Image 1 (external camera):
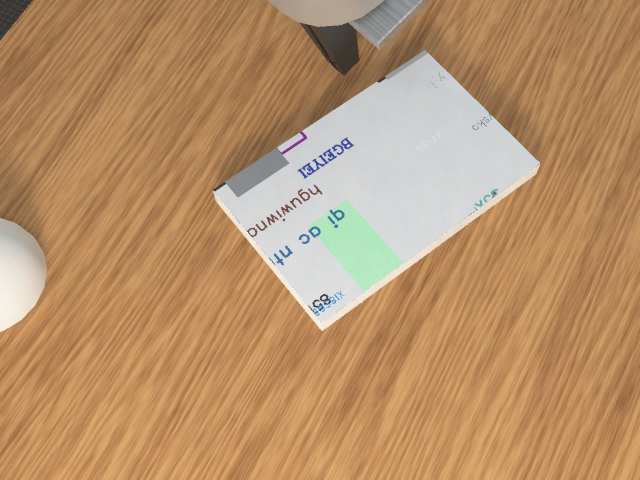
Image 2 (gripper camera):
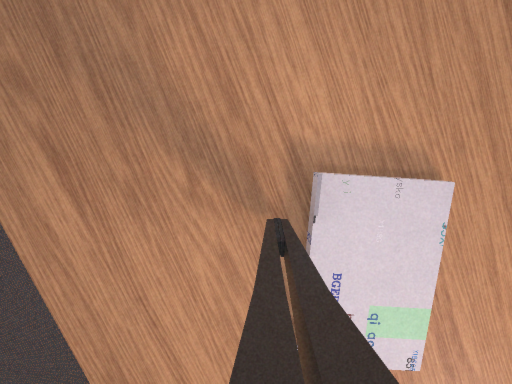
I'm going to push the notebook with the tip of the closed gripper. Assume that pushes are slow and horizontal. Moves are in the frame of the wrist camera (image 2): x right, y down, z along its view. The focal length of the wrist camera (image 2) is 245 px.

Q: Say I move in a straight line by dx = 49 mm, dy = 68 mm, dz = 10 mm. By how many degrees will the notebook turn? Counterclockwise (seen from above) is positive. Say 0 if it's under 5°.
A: 25

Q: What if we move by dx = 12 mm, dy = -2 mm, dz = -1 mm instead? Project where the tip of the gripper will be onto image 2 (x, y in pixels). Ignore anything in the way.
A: (295, 221)
